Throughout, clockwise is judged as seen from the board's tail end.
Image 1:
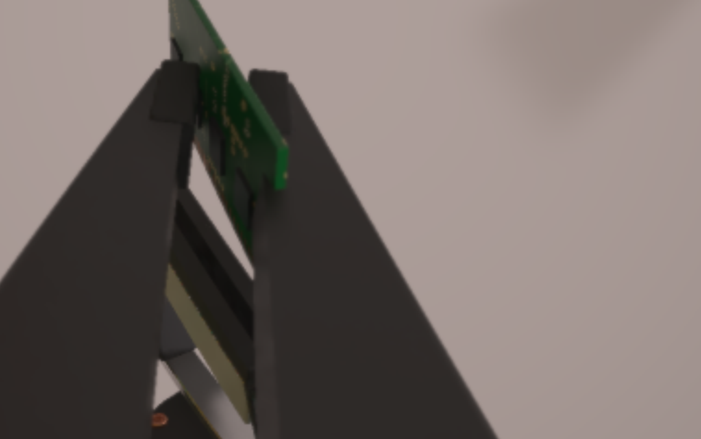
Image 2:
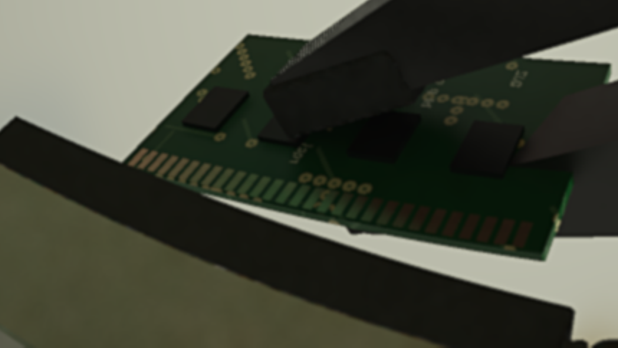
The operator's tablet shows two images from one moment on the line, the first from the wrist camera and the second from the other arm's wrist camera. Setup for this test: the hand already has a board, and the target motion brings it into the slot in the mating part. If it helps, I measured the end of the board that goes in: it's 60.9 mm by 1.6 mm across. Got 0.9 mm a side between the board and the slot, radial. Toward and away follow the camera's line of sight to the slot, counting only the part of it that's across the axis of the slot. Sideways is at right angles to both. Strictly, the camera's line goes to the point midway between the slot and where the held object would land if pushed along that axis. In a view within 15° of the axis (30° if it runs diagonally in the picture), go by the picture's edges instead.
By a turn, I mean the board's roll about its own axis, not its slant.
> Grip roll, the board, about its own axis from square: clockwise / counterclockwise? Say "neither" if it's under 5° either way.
Counterclockwise
